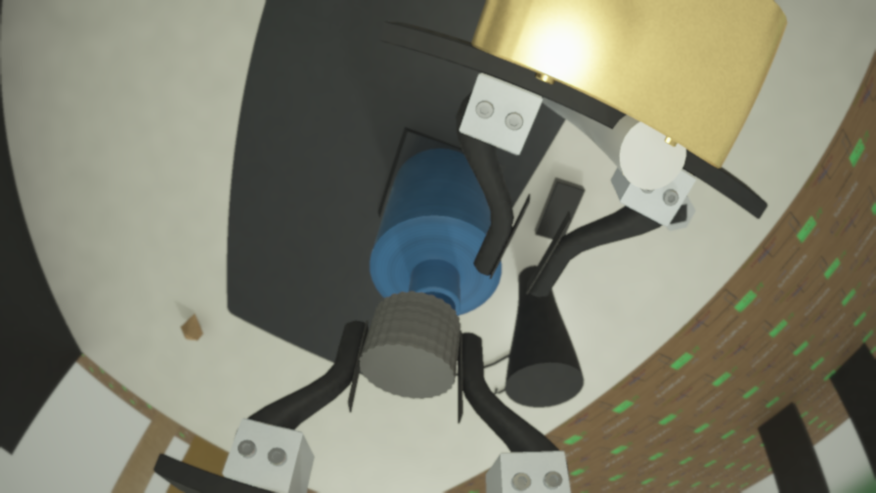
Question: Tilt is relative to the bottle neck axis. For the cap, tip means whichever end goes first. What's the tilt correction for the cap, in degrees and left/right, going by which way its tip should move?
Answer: 5.0° left
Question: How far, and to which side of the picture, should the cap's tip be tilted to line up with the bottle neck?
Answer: 5.0° to the left
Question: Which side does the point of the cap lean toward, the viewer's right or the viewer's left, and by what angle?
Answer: The viewer's right, 5.0°
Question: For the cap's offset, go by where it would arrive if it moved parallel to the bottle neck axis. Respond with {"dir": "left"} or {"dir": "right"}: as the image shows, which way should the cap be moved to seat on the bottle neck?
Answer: {"dir": "right"}
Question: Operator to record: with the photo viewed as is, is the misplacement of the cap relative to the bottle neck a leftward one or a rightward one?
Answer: Leftward
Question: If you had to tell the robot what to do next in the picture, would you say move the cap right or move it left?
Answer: I'd say move it right.
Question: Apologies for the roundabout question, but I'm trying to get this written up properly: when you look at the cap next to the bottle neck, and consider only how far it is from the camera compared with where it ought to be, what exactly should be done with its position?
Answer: Move it farther from the camera
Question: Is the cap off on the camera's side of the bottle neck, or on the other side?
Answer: the camera's side
